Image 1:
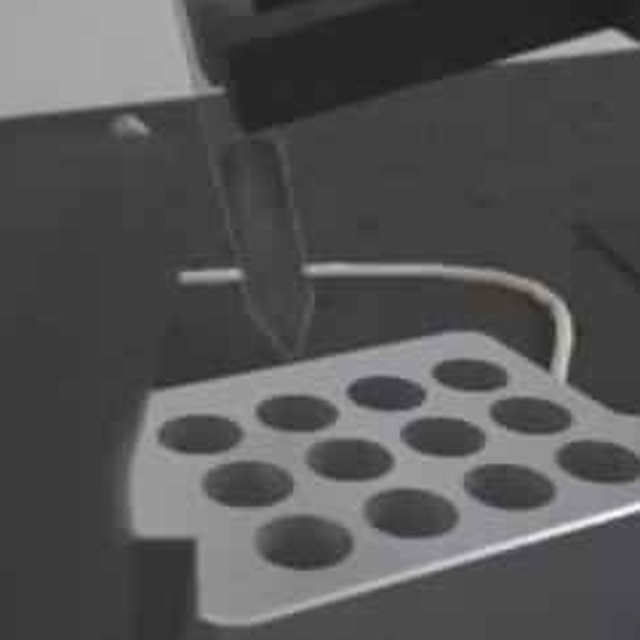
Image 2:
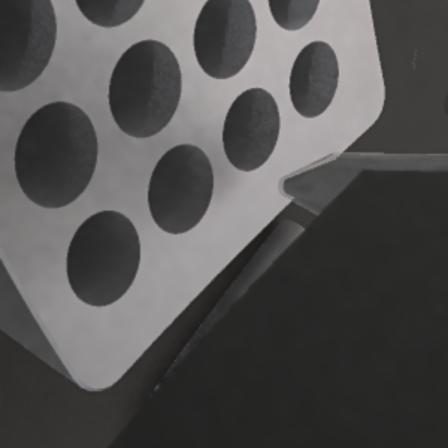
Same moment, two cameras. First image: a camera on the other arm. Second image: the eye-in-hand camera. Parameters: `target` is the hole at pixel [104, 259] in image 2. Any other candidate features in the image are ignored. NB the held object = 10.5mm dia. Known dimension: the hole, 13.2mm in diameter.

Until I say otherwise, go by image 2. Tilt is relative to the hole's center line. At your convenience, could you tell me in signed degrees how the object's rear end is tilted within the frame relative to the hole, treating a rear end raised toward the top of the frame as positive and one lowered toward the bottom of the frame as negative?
+13°

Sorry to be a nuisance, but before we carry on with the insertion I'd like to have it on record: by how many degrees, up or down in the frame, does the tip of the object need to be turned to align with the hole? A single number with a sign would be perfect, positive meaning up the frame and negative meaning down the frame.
+13°

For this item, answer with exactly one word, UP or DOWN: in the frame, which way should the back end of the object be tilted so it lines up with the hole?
DOWN

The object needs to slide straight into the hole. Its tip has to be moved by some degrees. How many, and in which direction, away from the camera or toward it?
8 degrees, away from the camera.

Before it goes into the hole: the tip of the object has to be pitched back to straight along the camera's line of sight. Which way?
Away from the lens

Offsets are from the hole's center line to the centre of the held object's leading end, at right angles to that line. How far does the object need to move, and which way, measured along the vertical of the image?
19 mm toward the bottom

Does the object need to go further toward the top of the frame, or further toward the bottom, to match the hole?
Further toward the bottom

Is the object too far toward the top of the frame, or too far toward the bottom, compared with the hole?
Too far toward the top

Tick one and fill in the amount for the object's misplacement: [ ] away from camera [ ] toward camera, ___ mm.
Away from camera, 25 mm

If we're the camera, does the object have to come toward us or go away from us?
toward us
